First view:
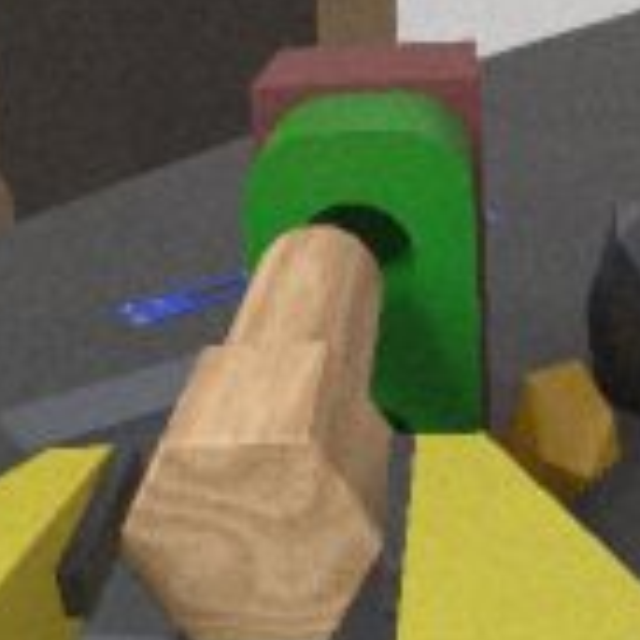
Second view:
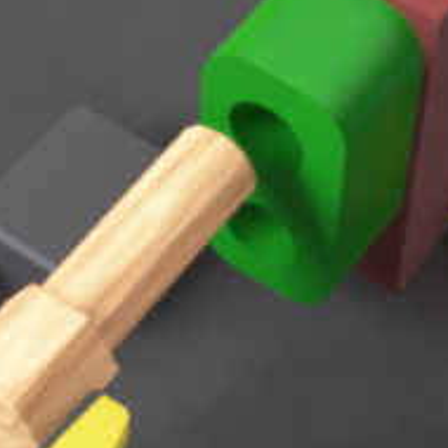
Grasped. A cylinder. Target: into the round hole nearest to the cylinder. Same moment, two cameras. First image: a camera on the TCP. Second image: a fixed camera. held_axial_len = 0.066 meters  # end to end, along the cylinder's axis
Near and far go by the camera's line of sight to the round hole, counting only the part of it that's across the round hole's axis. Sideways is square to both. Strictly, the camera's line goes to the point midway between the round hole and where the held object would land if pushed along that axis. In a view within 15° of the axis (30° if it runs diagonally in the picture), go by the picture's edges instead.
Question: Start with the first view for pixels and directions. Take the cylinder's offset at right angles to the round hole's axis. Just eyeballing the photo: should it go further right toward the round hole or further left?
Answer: It should go further right.

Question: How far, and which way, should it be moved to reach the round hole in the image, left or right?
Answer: 3.7 mm right

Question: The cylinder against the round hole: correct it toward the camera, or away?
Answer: toward the camera

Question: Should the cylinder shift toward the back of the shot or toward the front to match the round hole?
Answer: Toward the front

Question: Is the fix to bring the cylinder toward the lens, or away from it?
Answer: Toward the lens, 1.2 mm.
